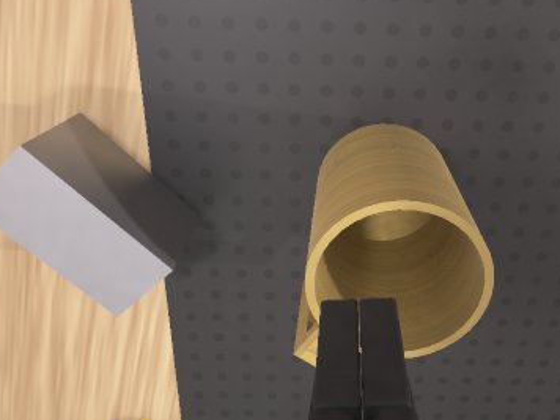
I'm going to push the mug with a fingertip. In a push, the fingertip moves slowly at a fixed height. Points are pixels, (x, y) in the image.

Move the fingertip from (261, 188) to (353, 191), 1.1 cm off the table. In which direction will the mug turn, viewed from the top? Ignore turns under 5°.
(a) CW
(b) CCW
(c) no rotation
a
